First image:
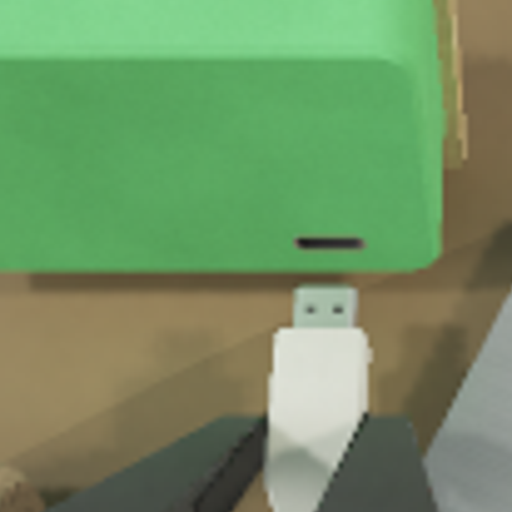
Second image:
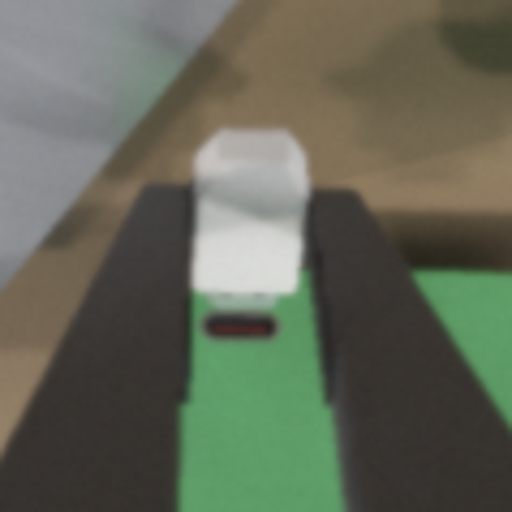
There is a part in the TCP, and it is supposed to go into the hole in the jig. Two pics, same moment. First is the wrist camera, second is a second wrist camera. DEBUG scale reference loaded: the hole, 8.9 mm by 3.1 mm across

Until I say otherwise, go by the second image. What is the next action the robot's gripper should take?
It's lined up and straight, so push it straight in.
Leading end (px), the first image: [326, 290]
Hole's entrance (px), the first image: [329, 243]
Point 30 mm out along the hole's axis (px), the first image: [315, 452]
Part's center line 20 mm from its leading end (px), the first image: [317, 430]
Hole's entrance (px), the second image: [240, 326]
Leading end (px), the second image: [242, 298]
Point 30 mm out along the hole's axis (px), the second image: [249, 198]
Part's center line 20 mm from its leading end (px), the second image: [248, 212]
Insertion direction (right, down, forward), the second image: [-0.02, 0.59, 0.81]
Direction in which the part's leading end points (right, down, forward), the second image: [-0.02, 0.59, 0.81]
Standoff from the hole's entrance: 7.0 mm
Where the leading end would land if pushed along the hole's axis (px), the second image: [240, 326]
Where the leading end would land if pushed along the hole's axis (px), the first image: [329, 243]
